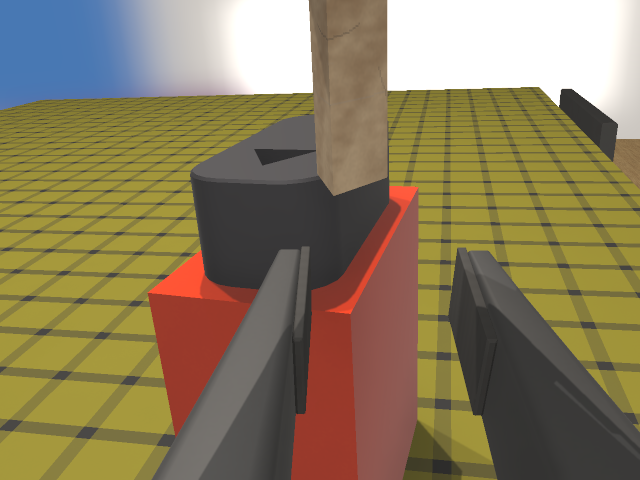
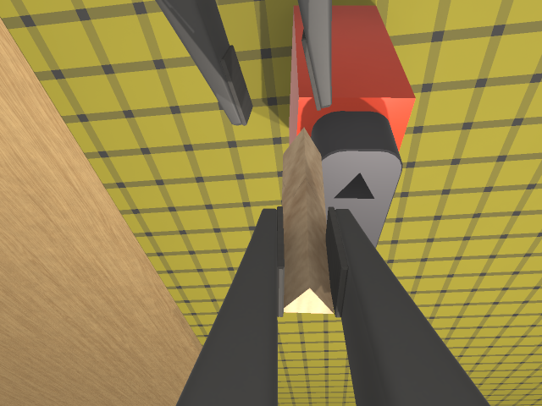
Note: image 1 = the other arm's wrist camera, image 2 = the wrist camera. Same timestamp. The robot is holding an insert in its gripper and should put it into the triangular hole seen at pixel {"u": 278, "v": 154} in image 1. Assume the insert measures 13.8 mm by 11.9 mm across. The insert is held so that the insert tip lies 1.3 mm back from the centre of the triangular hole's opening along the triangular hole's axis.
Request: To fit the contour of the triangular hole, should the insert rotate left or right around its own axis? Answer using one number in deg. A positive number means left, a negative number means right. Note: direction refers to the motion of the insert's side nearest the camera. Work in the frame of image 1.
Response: 0
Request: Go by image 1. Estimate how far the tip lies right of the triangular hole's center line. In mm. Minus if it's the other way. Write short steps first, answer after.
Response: Tip at (346, 181), triangular hole at (278, 154)
Gap along the axis ≈ 1.3 mm
Pushed straight in, it lands at (346, 188)
Its miss has a component of 64.0 px right
Scale that way ≈ 4.79 px/mm
Offset = 64.0 / 4.79 = 13.4 mm
Answer: 13.4
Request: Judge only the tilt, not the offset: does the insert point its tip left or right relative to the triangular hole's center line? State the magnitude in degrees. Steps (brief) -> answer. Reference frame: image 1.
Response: Tip at (346, 181)
20 mm back along its center line: (342, 69)
If it were straight, that would be at (341, 69)
The difference has a component of 1.5 px right
At about 5.84 px/mm, that's 1.5 / 5.84 = 0.3 mm
Its rear end leans asin(0.3 / 20) = 1° that way, so its tip points left
Answer: 1° left
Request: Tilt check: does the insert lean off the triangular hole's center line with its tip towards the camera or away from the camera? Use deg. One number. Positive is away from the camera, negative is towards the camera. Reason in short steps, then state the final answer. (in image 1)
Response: If it were straight, the insert would be seen about 73° from end-on
It's seen about 72° from end-on
Its rear end leans 73 - 72 = 1° towards the camera, so its tip points away from the camera
Answer: 1
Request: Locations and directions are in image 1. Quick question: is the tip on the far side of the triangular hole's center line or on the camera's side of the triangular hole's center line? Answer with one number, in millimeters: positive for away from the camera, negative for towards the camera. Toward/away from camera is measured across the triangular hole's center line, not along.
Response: -30.2
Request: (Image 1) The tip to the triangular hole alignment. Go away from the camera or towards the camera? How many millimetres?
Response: 30.2 mm away
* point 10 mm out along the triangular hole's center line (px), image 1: (275, 111)
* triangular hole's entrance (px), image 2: (355, 190)
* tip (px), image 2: (302, 145)
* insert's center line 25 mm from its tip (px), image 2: (304, 195)
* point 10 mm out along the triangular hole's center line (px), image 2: (359, 208)
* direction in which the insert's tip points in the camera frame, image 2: [0.04, -0.73, 0.69]
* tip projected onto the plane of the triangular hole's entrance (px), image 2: (302, 143)
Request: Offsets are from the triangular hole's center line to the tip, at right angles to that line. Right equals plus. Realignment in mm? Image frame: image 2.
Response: 17.6 mm
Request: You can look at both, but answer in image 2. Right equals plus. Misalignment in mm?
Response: -17.6 mm
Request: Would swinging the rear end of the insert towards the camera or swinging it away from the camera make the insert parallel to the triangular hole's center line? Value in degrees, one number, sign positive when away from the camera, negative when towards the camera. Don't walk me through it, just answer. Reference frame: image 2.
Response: 1
